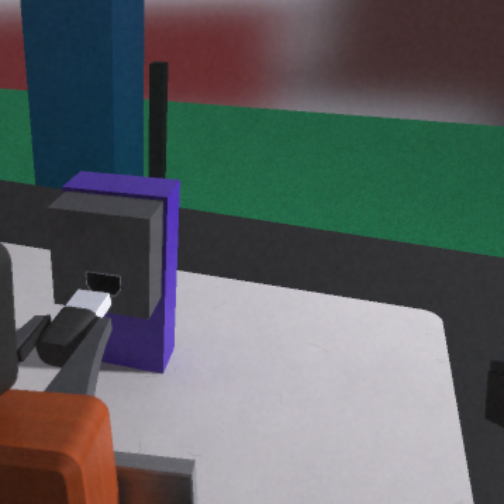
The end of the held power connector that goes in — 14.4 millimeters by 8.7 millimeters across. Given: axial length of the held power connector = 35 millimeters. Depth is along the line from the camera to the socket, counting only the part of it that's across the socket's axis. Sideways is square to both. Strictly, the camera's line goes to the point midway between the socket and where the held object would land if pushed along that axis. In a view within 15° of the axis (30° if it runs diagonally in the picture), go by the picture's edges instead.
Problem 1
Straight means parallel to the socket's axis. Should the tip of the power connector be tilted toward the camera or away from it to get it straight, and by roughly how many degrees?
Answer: Away from the camera, 10°

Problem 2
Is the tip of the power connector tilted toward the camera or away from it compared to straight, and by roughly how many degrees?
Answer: Toward the camera, 10°

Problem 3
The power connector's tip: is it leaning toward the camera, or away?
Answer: toward

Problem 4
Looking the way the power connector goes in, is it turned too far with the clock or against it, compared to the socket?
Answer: Against it

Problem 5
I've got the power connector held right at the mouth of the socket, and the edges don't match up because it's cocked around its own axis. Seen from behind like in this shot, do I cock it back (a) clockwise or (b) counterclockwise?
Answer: a

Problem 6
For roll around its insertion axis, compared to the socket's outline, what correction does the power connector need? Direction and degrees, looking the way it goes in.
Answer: Clockwise 6°

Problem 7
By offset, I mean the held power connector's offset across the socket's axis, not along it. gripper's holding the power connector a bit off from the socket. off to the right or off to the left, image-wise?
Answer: to the right

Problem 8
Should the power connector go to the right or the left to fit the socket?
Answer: It should go to the left.
